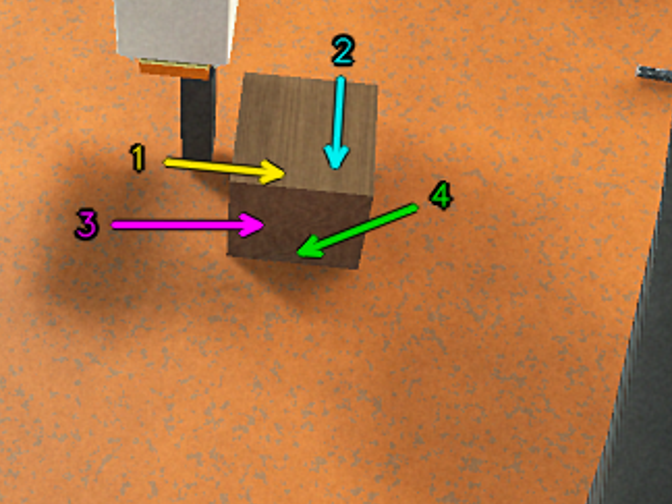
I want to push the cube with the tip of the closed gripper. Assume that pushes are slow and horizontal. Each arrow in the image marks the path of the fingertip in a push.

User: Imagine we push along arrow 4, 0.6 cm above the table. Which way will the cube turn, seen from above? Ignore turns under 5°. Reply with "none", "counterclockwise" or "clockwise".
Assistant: clockwise
